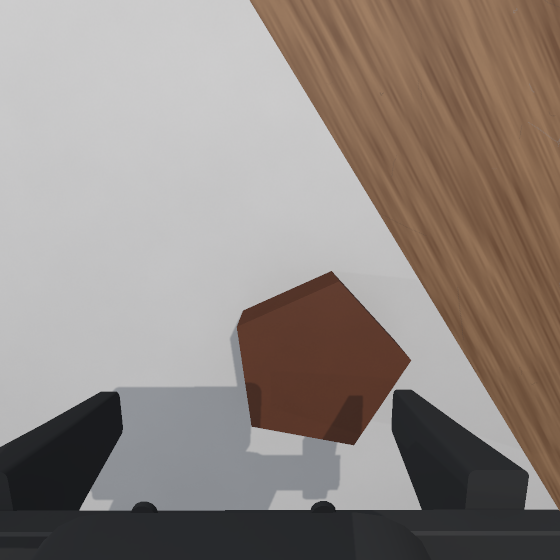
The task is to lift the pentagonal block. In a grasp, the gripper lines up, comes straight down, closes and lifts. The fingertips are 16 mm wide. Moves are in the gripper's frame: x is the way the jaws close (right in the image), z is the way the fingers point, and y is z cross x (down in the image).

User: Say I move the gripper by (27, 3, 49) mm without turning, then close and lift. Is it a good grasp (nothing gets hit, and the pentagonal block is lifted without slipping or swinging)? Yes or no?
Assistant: Yes

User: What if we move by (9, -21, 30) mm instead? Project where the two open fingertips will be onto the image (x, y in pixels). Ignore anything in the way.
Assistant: (170, 325) and (396, 323)

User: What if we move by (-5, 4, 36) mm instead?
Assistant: (145, 376) and (355, 375)

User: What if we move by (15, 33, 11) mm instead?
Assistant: (180, 473) and (418, 472)

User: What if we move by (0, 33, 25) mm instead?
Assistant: (153, 448) and (371, 447)

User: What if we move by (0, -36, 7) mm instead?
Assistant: (119, 307) and (391, 304)

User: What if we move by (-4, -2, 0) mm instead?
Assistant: (108, 407) and (380, 405)

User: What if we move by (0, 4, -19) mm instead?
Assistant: (94, 458) and (410, 456)

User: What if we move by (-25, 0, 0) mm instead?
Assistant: (50, 412) and (320, 410)
